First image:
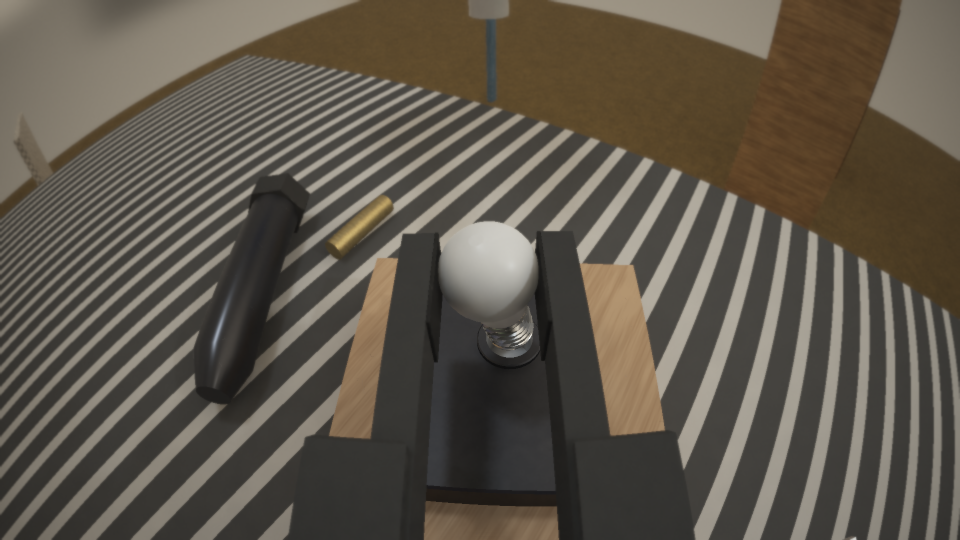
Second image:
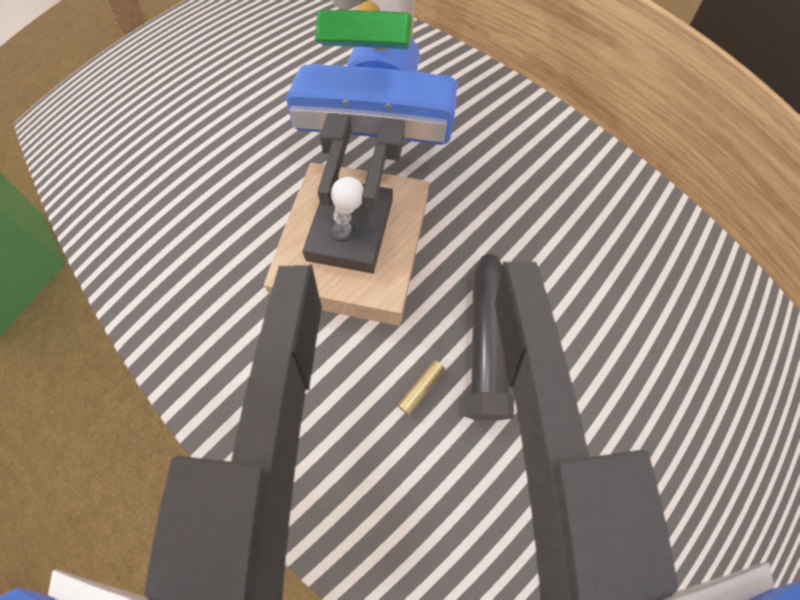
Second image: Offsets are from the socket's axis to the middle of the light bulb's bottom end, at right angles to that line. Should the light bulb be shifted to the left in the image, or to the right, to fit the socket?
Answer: It should be shifted to the left.

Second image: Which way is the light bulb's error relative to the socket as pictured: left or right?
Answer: Right

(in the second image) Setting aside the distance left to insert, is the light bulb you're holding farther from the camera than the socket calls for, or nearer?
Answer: Farther

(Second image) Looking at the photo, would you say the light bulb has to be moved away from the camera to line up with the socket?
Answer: No

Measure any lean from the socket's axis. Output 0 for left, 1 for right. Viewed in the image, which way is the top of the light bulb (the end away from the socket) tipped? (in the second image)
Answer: 1
